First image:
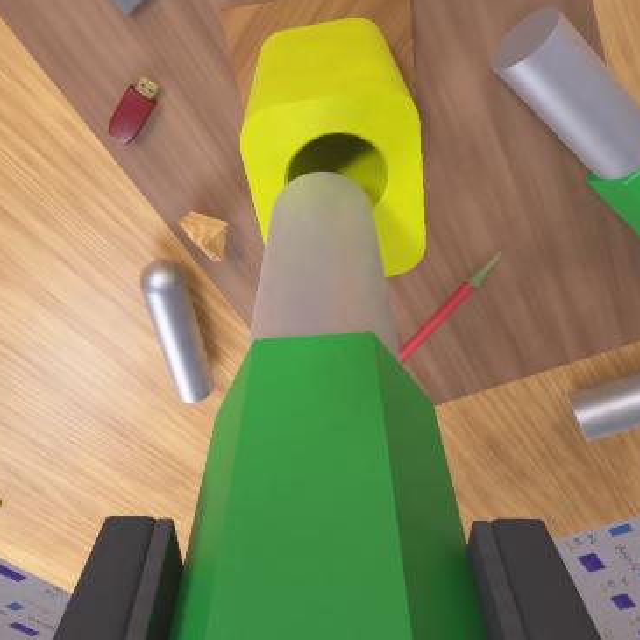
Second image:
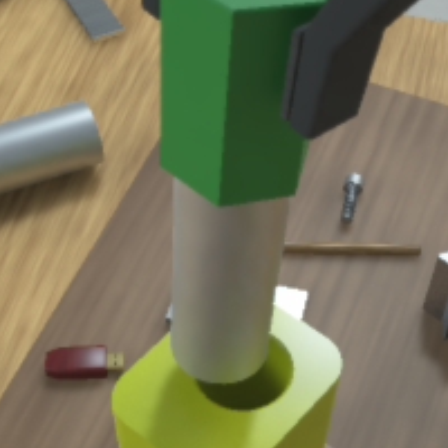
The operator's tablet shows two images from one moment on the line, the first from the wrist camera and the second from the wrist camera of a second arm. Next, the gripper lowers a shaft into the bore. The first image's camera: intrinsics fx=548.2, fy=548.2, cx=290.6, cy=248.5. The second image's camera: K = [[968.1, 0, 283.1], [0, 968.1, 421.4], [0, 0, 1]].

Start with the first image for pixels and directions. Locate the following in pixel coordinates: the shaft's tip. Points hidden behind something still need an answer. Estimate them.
x=321, y=219
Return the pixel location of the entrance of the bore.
x=337, y=181
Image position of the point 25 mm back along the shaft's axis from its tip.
x=322, y=265
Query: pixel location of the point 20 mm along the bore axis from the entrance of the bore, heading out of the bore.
x=341, y=217
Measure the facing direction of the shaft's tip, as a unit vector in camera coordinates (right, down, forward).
[0.05, -0.50, 0.86]
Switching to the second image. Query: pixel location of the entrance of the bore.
x=242, y=367
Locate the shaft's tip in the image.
x=219, y=344
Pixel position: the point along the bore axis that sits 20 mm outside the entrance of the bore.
x=244, y=330
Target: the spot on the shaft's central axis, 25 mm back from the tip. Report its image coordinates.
x=224, y=287
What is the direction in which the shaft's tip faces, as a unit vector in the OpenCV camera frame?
[-0.11, 0.57, 0.82]
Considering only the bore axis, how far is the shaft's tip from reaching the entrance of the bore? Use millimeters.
12 mm
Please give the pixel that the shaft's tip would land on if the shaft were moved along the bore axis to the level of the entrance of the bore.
x=219, y=367
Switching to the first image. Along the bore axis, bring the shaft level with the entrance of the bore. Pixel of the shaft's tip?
x=320, y=198
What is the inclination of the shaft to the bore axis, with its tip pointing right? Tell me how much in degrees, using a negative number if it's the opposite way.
1.0
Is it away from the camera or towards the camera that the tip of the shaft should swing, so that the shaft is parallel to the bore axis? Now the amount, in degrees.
5.1 deg towards
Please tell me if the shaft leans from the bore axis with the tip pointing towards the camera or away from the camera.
Away
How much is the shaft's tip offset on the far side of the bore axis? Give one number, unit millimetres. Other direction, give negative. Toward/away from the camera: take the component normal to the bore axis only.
5
